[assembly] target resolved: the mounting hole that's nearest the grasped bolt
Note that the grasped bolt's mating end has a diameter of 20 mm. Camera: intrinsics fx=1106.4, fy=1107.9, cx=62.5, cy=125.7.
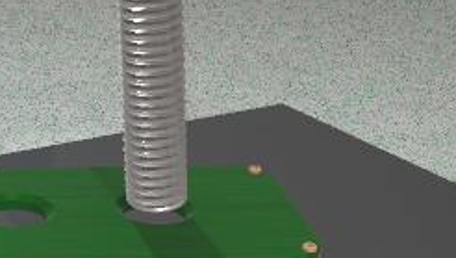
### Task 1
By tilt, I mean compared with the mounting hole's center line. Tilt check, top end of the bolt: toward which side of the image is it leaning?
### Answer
Left
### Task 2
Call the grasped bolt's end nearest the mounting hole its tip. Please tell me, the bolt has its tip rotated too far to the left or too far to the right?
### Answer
Too far to the right.
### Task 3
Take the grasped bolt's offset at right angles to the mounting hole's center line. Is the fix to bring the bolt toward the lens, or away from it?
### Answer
Away from the lens, 4 mm.
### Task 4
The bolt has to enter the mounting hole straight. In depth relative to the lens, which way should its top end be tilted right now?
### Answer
Away from the lens
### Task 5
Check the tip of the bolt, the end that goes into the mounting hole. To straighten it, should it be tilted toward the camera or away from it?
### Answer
Toward the camera
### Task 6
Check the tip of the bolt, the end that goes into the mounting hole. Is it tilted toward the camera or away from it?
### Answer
Away from it
